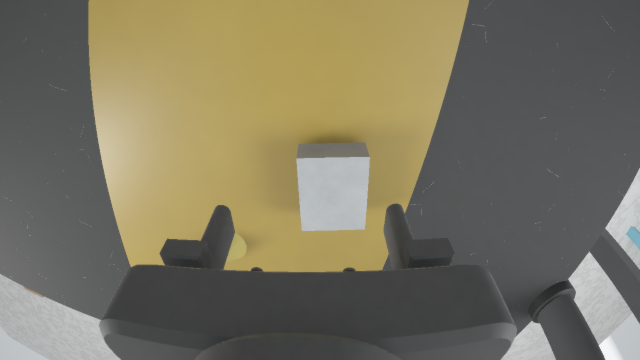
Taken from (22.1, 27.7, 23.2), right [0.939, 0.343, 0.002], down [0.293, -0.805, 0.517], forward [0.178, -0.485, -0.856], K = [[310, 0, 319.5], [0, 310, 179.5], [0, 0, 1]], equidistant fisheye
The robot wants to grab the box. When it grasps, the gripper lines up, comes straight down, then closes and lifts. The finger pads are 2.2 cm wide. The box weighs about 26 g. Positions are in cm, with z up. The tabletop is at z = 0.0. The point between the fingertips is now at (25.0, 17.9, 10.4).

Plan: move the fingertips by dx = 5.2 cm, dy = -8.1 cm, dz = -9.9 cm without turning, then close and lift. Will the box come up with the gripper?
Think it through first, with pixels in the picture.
Open fingertips: (293, 232) and (376, 231)
Their height above the table: 0.5 cm
Way in: clear.
Between the pads: nothing. They close 0.9 cm to the side of it.
Answer: No.
